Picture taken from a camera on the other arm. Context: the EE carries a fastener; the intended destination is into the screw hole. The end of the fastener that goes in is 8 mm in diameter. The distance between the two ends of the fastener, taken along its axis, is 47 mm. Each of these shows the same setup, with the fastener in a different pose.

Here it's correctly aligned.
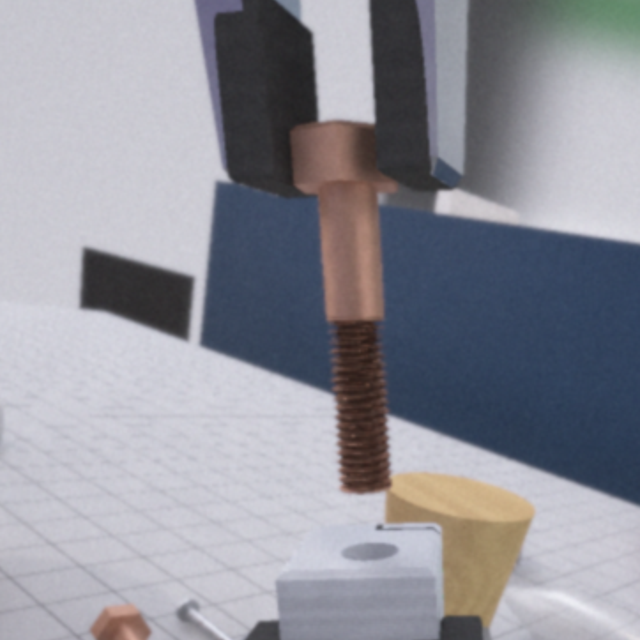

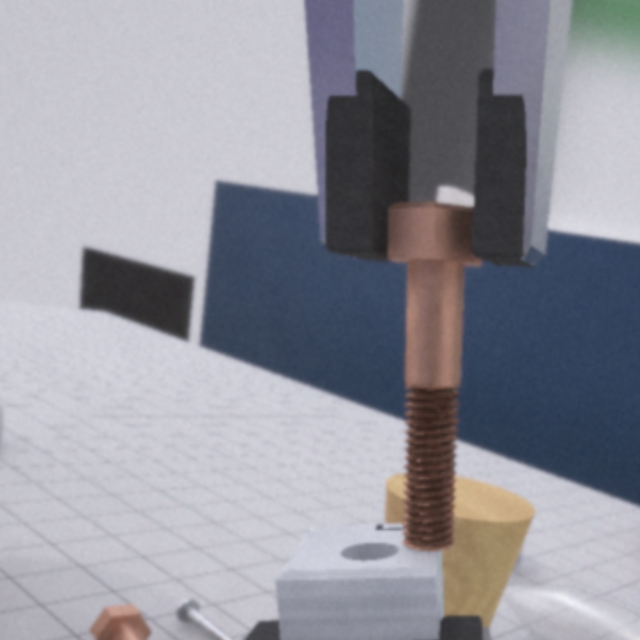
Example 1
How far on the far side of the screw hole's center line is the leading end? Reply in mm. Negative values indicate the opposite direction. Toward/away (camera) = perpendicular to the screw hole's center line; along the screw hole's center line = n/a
0.7
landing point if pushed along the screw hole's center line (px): x=428, y=546
